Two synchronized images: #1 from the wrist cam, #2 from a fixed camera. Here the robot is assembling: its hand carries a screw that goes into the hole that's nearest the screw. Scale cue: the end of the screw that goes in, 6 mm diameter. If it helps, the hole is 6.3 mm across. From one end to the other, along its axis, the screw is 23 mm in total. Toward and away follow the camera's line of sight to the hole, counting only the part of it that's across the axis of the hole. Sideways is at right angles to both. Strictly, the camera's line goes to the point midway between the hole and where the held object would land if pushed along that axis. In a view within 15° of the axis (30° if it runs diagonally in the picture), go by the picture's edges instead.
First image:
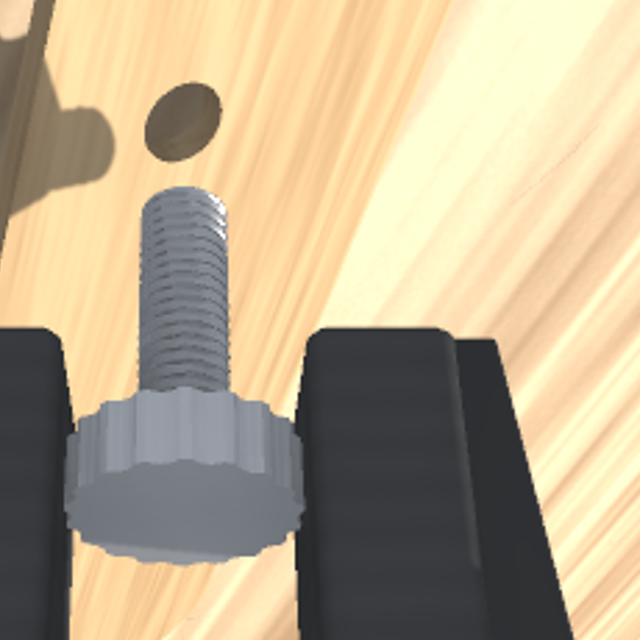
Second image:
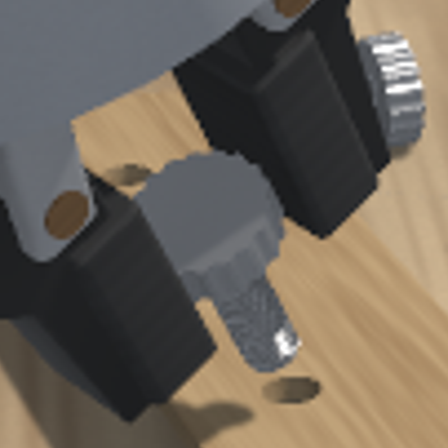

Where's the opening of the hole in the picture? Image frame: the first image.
(183, 123)
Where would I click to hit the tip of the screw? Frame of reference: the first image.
(184, 213)
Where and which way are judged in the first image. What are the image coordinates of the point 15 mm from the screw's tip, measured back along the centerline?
(184, 400)
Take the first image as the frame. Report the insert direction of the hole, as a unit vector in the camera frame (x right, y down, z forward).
[-0.46, -0.67, 0.58]
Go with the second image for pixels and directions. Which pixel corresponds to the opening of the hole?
(291, 390)
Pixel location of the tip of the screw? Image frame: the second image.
(271, 349)
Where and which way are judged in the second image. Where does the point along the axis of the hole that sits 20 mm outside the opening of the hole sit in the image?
(276, 209)
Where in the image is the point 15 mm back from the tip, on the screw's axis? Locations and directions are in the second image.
(224, 262)
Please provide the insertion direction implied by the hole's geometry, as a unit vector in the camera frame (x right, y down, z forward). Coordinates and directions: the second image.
[0.02, 0.87, 0.50]
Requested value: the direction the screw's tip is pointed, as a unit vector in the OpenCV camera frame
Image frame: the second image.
[0.21, 0.51, 0.83]
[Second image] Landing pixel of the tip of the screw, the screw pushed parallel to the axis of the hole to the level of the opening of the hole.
(276, 408)
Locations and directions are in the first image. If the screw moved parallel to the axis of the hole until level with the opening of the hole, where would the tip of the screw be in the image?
(140, 162)
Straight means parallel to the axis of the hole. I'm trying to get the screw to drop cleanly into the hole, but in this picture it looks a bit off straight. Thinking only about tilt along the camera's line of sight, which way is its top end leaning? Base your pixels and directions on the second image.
Toward the camera
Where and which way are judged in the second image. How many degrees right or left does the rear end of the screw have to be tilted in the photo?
14° right.
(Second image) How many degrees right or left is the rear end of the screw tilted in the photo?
14° left.
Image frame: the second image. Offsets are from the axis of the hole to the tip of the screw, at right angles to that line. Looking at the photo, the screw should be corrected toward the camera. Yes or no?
No
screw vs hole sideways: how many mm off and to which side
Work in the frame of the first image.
4.1 mm, left
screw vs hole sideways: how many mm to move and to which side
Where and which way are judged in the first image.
4.1 mm, right
